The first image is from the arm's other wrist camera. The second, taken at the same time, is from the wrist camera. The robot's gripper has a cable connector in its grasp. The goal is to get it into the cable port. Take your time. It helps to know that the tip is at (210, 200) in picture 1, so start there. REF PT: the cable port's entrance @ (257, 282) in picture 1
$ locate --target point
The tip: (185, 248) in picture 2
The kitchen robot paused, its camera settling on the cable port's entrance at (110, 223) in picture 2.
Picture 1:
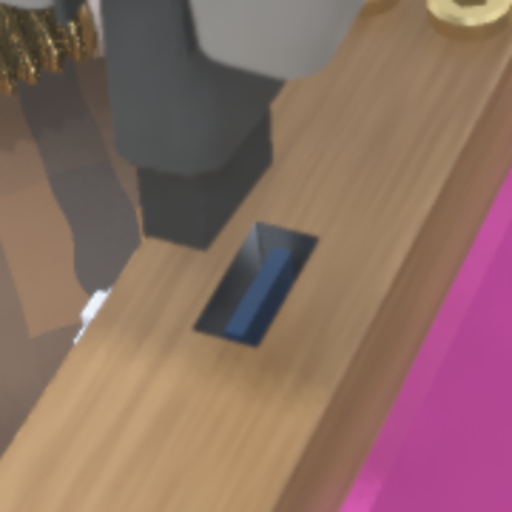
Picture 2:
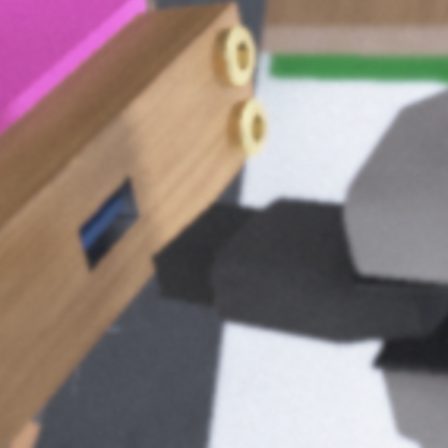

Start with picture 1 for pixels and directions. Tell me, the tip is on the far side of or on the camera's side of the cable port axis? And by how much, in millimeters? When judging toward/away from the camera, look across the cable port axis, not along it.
Far side, 1.2 mm
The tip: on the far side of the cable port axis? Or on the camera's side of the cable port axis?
Far side
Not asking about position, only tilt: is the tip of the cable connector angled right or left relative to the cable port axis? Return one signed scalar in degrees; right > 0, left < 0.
-4
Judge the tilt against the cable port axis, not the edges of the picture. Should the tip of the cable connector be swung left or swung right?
It should be swung right.
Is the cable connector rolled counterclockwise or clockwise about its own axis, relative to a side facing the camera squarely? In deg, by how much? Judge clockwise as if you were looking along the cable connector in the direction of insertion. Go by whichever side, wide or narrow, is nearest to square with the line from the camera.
Clockwise, 28°
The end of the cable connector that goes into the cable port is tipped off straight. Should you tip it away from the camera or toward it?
away
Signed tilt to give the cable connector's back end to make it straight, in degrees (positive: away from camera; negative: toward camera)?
-7°
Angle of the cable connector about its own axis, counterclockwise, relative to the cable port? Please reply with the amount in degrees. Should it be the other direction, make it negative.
0
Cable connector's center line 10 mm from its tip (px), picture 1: (201, 76)
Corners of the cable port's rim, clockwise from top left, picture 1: (256, 220), (321, 237), (258, 348), (190, 330)
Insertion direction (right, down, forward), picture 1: [0.03, 0.65, 0.76]
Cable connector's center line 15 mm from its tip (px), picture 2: (336, 270)
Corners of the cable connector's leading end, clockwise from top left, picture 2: (148, 256), (210, 201), (219, 240), (159, 297)
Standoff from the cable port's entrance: 7.4 mm
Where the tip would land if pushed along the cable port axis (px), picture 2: (116, 244)
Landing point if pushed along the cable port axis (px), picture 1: (221, 275)
